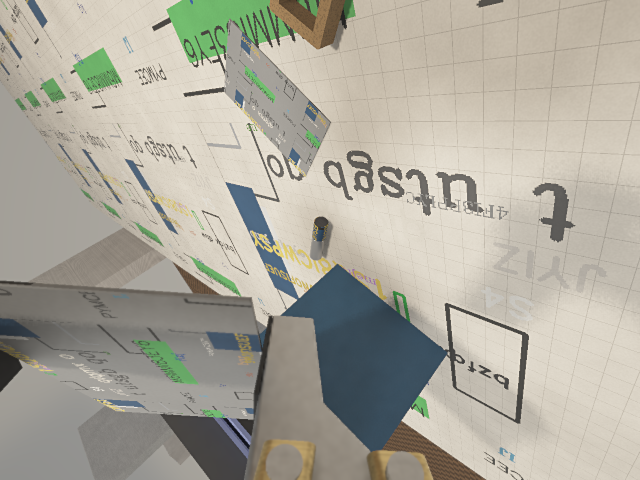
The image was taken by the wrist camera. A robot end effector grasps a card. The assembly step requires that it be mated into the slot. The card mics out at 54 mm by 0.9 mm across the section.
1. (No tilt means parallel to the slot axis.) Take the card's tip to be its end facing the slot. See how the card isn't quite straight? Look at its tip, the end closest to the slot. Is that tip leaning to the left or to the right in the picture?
Right
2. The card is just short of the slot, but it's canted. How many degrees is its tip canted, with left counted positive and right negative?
-2.0°
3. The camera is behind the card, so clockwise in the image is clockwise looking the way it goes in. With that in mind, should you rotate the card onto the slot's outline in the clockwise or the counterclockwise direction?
Rotate it in the clockwise direction.
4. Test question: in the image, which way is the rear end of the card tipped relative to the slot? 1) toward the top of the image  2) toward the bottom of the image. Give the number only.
1
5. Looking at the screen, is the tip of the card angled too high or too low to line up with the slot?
Too low
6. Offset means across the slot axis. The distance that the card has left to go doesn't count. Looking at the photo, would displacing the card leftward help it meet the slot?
No
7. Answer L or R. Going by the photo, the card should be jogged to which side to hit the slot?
R
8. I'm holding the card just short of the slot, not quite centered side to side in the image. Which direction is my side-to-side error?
Leftward.
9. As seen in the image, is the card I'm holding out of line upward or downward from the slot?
downward
